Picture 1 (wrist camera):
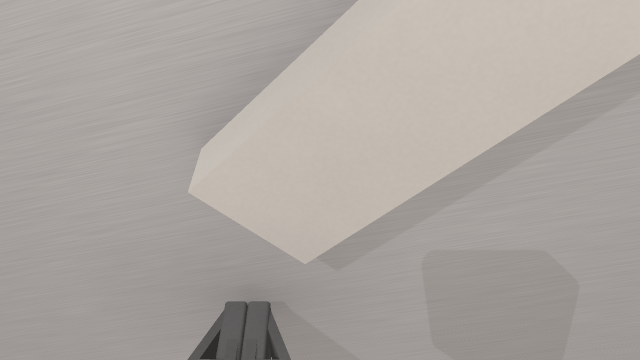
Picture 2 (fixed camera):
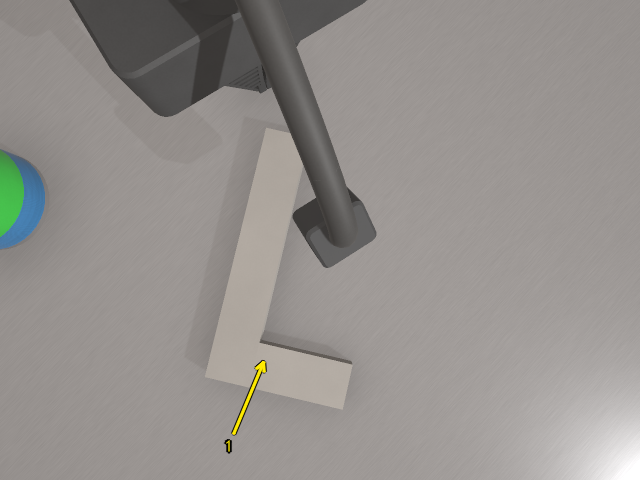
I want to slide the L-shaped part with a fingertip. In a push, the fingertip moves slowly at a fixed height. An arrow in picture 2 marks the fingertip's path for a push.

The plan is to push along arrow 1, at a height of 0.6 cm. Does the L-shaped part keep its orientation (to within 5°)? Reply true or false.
true
